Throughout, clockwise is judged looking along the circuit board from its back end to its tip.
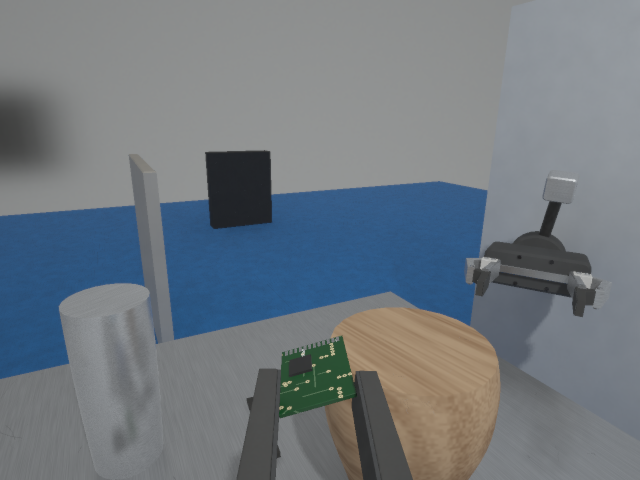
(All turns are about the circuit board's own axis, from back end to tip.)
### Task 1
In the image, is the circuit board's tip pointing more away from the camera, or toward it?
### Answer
Away
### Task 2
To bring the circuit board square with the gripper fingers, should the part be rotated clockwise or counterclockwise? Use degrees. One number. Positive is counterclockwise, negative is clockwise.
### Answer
-19
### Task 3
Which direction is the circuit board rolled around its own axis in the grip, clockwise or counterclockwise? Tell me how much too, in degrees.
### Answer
19 degrees counterclockwise
